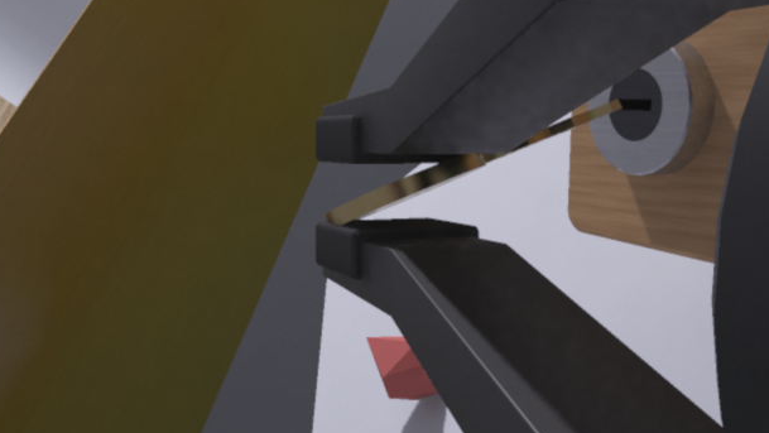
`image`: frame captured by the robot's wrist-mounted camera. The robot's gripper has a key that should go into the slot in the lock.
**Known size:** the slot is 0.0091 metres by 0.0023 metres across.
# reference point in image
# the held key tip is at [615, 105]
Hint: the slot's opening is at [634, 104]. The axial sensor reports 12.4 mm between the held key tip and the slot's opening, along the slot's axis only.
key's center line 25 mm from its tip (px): [505, 149]

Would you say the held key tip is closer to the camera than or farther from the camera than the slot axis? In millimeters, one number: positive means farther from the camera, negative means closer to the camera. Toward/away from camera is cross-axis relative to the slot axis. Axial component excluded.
-8.9

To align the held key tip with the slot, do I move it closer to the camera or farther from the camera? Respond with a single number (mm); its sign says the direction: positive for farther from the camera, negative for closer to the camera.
8.9
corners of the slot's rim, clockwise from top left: [618, 98], [651, 99], [651, 111], [617, 110]
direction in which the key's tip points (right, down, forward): [0.90, -0.33, 0.28]

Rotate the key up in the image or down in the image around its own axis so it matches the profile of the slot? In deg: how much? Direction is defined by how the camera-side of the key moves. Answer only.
18.3° down
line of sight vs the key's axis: 51.5°

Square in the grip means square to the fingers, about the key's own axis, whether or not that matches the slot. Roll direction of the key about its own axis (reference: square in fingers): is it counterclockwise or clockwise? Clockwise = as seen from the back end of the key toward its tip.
counterclockwise
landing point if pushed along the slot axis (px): [668, 106]
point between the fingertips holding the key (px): [374, 190]

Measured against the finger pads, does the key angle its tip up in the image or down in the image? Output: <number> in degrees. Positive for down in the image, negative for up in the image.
-18.9
